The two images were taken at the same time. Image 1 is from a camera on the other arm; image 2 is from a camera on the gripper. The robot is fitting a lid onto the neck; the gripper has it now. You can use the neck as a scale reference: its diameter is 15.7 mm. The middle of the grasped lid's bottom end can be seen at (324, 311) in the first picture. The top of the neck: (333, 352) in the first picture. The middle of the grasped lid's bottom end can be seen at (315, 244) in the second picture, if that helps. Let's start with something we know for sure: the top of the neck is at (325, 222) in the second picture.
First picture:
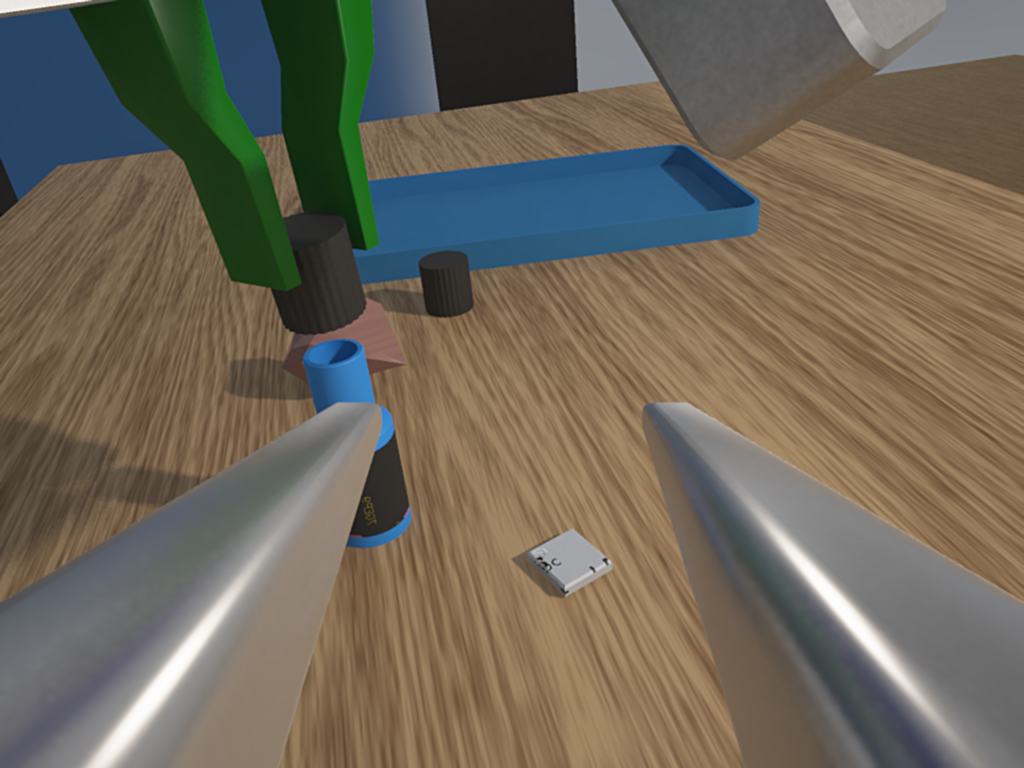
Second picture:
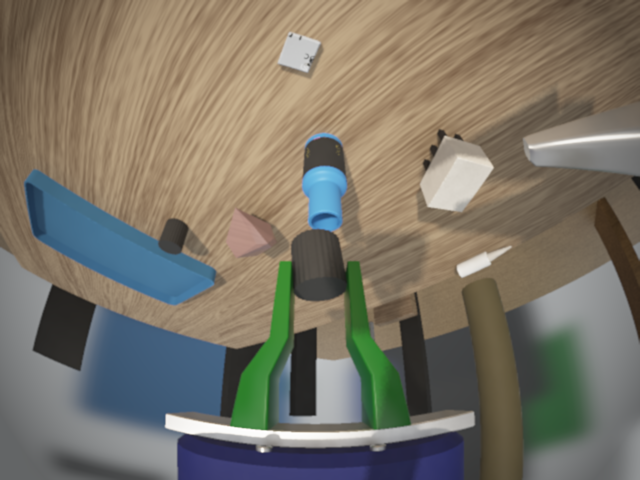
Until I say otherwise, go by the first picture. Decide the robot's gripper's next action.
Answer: Swing the lid's rear end 3° right and 6° to the far side, pivoting on its leading end. Move the lid 0.7 cm to the near side. Then push it straight on.
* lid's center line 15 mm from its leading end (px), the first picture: (309, 260)
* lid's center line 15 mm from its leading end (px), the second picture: (318, 272)
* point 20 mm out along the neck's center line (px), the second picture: (325, 260)
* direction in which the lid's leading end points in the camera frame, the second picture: [-0.11, -0.79, 0.60]
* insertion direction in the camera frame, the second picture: [0.00, -0.82, 0.57]
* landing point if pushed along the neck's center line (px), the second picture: (315, 229)
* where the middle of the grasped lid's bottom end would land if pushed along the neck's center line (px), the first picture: (331, 340)
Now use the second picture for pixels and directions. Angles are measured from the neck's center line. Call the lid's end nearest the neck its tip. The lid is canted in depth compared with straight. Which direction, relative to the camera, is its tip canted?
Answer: Away from the camera
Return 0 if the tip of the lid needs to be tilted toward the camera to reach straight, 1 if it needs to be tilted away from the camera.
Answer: 0
